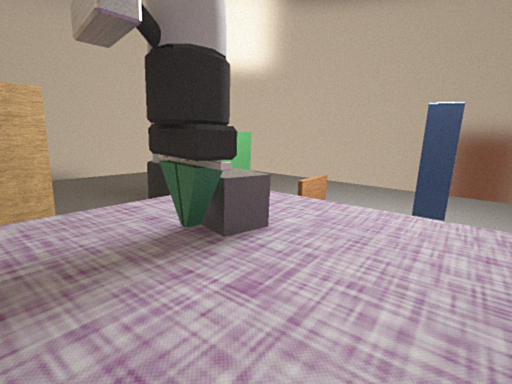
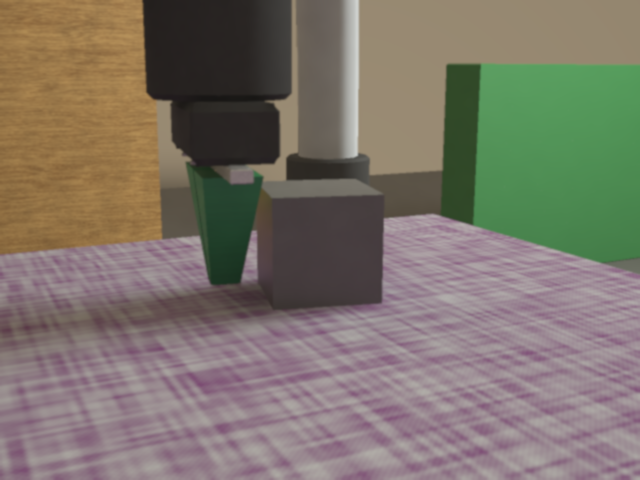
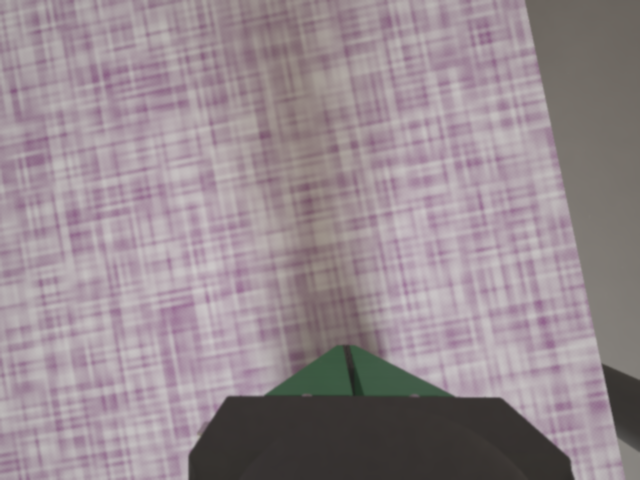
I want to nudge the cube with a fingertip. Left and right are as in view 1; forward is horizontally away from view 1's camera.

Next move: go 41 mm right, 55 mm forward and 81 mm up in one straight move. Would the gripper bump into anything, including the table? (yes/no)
yes
